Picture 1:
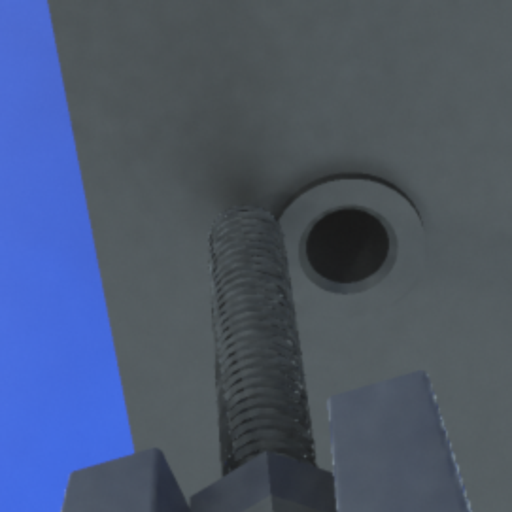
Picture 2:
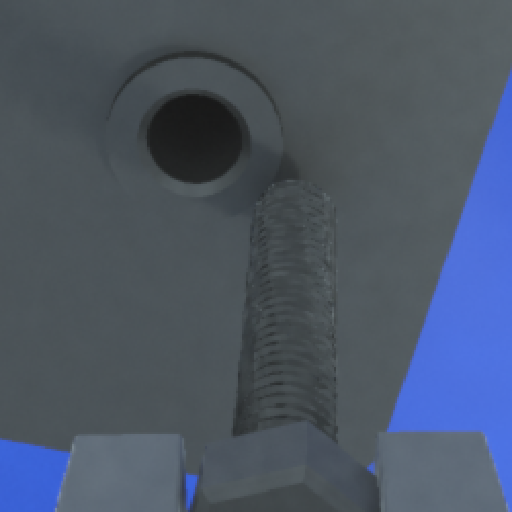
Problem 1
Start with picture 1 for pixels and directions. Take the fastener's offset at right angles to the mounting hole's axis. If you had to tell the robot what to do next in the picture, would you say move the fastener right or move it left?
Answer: I'd say move it right.
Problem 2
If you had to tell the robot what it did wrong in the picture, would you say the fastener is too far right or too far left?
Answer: I'd say it's too far left.
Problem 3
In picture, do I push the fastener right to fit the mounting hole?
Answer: Yes
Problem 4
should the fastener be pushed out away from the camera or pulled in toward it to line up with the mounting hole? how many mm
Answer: pushed out away from the camera, 4.8 mm
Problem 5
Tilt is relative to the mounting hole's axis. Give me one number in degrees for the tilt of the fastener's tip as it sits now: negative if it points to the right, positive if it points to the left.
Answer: +2°
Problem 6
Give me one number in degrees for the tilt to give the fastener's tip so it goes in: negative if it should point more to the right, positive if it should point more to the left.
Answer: -2°
